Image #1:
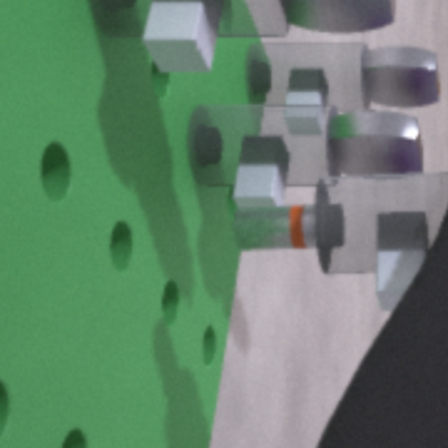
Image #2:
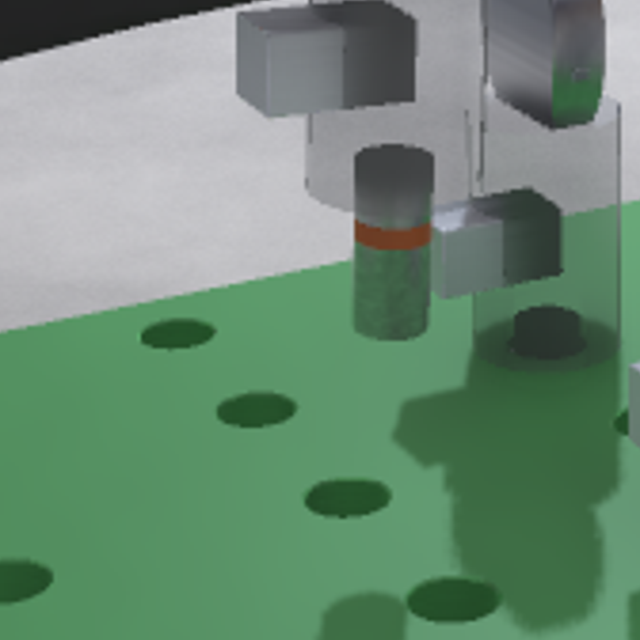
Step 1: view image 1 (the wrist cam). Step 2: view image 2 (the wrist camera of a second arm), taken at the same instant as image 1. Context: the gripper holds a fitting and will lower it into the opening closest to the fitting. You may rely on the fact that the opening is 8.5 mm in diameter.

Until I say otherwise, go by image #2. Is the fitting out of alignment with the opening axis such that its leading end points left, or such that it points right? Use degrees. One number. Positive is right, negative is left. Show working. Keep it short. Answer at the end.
Leading end at x=390, y=326
30 mm back along its center line: x=398, y=28
If it were straight, that would be at x=377, y=29
The difference has a component of 20.7 px right
At about 10.88 px/mm, that's 20.7 / 10.88 = 1.9 mm
Its back end leans asin(1.9 / 30) = 4° that way, so its leading end points left
Answer: -4
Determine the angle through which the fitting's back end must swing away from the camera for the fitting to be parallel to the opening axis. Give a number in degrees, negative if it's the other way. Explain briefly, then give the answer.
If it were straight, the fitting would be seen about 67° from end-on
It's seen about 67° from end-on
Its back end leans 67 - 67 = 0°
Answer: 0
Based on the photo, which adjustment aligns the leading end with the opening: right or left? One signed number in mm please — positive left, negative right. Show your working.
Leading end at x=390, y=326, opening at x=347, y=497
Gap along the axis ≈ 18.3 mm
Pushed straight in, it lands at x=397, y=495
Its miss has a component of 50.1 px right
Scale that way ≈ 10.08 px/mm
Offset = 50.1 / 10.08 = 5.0 mm
Answer: 5.0
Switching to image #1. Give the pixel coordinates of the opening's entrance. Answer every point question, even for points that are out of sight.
x=122, y=246
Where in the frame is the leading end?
x=239, y=229
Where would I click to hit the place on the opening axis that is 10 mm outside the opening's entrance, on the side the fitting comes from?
x=181, y=247
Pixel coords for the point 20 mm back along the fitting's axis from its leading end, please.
x=356, y=224
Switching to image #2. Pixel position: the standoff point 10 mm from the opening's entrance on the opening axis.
x=342, y=406
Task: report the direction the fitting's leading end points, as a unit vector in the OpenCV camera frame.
[-0.03, 0.92, 0.39]
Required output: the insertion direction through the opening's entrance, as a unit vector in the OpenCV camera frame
[0.03, 0.92, 0.40]
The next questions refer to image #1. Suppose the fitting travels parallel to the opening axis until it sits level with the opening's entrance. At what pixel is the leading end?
x=132, y=228
